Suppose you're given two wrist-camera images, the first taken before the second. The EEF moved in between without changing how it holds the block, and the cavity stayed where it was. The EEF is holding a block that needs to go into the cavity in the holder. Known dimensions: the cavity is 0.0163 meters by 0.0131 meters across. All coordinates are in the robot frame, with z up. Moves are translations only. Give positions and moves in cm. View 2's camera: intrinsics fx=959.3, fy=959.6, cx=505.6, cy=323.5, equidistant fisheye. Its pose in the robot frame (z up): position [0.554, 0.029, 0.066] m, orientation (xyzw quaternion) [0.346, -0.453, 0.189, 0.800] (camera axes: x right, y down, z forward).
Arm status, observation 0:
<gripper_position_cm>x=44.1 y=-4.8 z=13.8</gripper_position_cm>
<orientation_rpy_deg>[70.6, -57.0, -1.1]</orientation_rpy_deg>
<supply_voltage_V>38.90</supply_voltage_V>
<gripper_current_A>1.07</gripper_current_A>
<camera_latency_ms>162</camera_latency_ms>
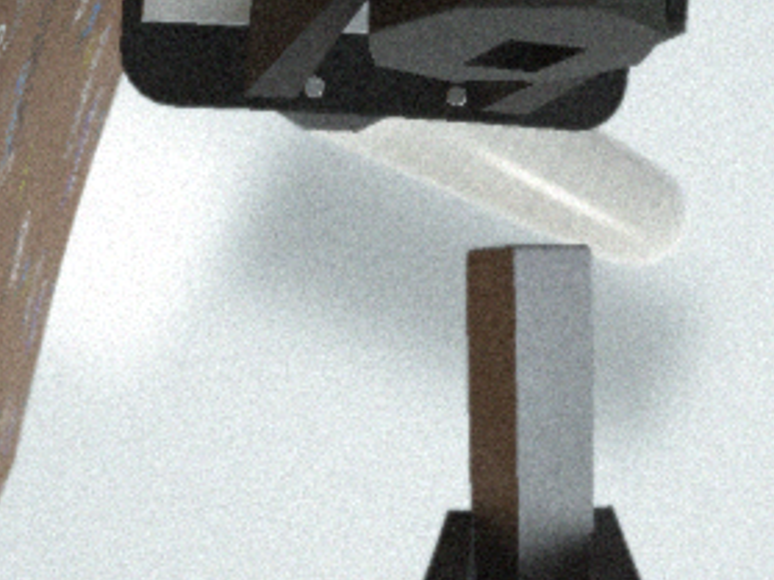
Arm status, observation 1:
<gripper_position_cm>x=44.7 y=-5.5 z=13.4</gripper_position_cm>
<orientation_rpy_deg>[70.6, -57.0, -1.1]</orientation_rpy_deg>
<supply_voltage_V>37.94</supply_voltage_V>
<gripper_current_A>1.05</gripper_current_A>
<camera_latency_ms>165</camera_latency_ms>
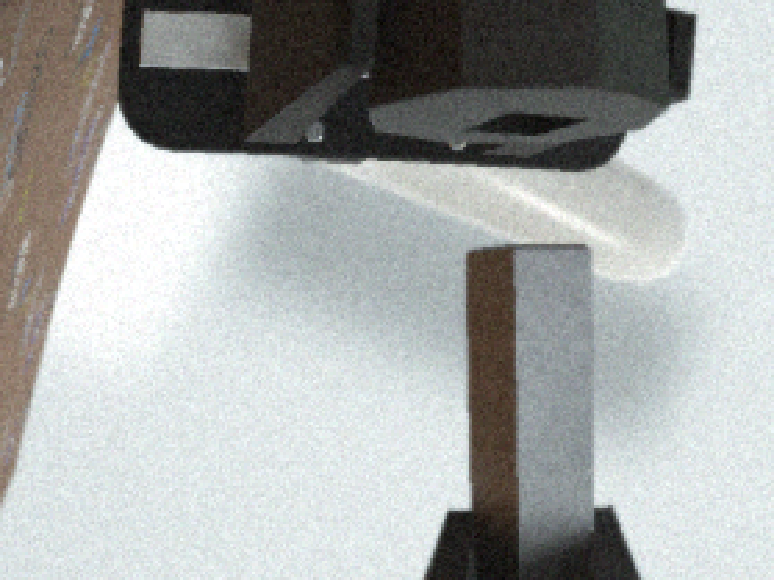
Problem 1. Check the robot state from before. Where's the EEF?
x=44.7 y=-5.5 z=13.4
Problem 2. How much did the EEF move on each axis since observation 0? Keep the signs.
x=0.6 y=-0.7 z=-0.4
